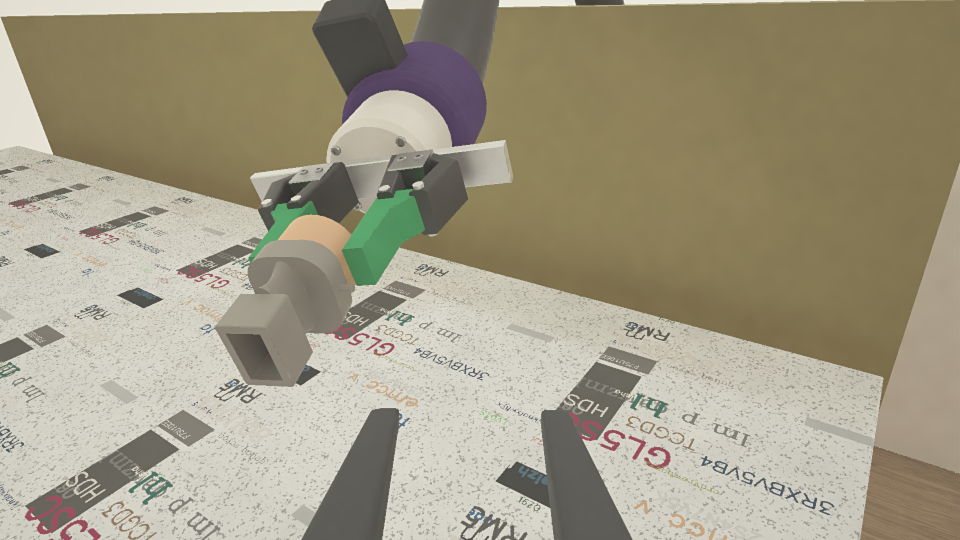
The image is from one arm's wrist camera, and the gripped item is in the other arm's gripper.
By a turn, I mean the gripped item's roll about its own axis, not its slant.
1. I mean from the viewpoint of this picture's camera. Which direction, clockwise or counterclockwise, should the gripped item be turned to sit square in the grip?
Counterclockwise
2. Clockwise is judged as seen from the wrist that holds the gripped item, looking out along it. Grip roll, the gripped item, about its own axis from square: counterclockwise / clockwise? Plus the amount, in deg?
Counterclockwise, 4°
